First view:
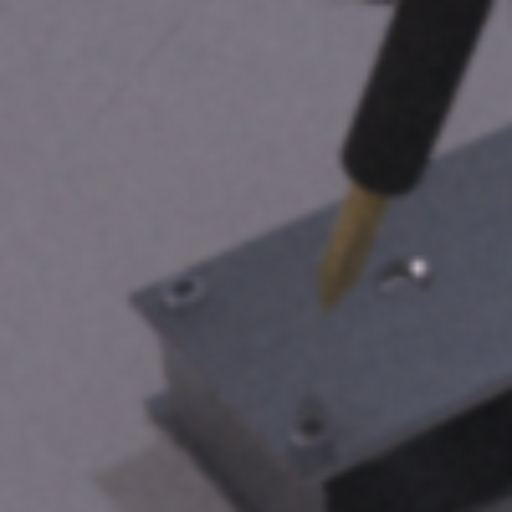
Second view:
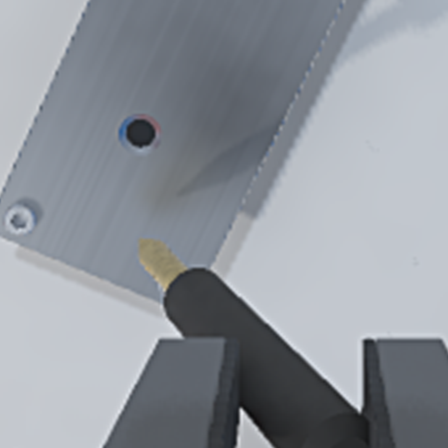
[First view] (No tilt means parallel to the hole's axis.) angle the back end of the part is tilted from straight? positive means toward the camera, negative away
+11.5°
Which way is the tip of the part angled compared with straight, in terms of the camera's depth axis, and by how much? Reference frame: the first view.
Away from the camera, 11.5°
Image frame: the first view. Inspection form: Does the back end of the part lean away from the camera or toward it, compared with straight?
The back end leans 11.5° toward the camera.
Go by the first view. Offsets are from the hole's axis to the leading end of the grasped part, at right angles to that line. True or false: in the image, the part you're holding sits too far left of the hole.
True
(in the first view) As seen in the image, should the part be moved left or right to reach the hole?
Right
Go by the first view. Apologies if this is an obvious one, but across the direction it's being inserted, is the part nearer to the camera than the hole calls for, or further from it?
nearer
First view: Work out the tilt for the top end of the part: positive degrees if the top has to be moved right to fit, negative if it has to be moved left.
-17.1°
